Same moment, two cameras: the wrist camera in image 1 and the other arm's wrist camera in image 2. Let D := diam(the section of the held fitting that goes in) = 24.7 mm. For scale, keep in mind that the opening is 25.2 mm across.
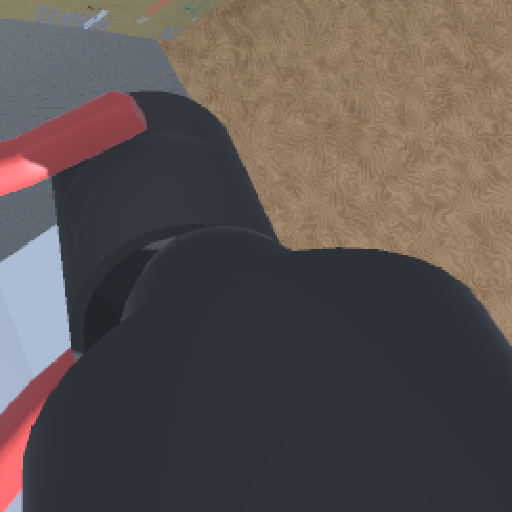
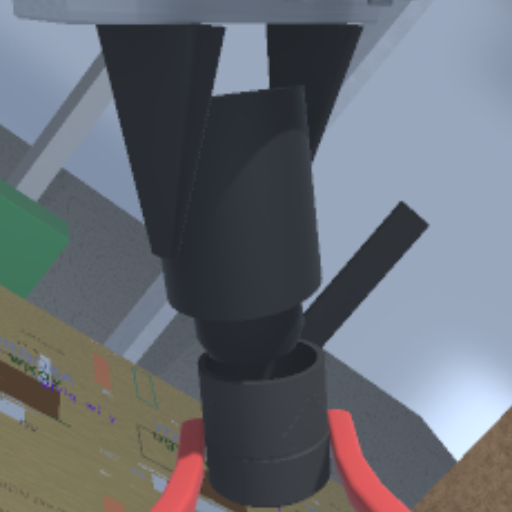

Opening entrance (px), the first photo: (188, 327)
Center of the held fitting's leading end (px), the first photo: (221, 303)
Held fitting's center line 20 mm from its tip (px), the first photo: (269, 468)
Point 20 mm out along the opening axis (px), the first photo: (237, 499)
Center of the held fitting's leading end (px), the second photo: (252, 346)
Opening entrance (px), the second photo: (260, 357)
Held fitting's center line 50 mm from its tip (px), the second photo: (224, 125)
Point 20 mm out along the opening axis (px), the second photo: (254, 270)
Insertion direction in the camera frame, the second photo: [0.08, 0.97, 0.23]
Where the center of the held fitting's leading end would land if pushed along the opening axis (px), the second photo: (252, 350)
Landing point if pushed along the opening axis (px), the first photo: (218, 296)

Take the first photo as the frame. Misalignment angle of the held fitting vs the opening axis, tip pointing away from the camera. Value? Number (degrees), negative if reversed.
+2

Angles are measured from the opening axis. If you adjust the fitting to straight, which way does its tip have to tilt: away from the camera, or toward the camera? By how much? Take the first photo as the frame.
Toward the camera, 2 degrees

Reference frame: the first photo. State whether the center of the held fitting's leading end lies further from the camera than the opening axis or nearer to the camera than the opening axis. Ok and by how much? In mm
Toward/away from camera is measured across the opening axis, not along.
Nearer, 3.0 mm

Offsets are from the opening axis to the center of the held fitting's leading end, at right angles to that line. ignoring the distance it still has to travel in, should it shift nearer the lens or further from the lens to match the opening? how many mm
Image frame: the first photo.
further from the lens, 3.0 mm

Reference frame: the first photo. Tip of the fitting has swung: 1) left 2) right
2

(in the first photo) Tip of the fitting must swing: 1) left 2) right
1
